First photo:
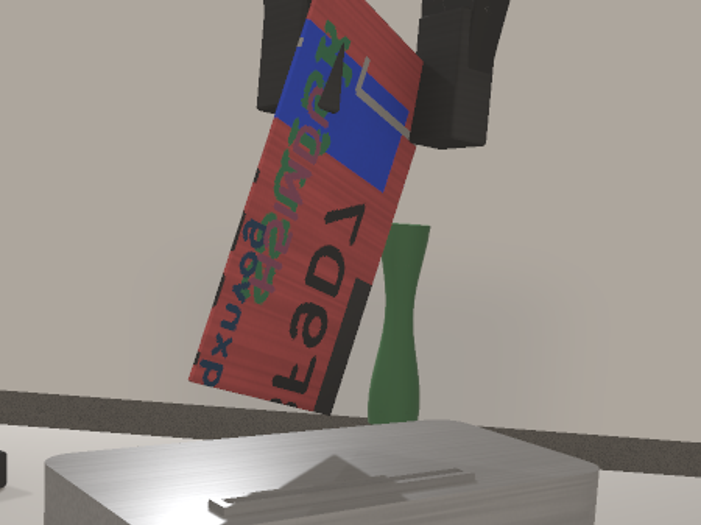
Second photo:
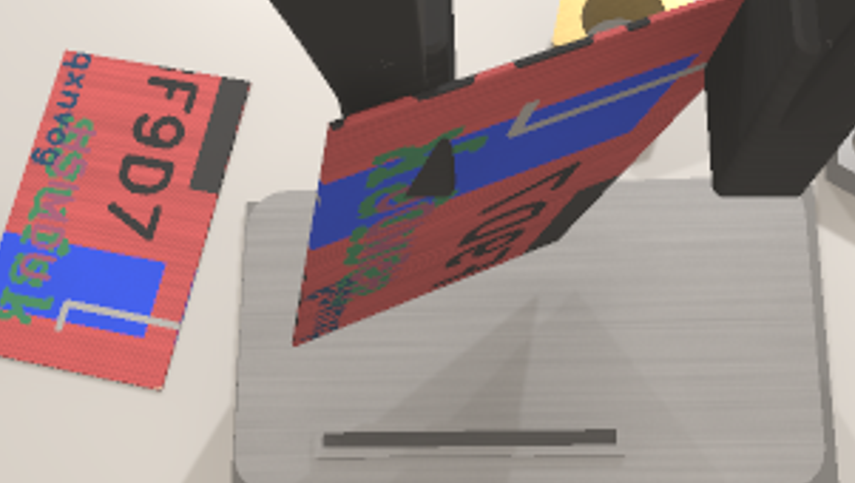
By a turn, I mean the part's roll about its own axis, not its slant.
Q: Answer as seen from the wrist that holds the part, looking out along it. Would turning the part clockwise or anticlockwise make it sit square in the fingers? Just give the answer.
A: clockwise
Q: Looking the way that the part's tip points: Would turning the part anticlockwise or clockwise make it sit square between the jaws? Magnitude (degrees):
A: 25.7 deg clockwise
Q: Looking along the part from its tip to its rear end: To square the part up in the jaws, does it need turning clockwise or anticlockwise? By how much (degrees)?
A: 25.7 deg anticlockwise
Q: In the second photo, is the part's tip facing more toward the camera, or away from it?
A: away
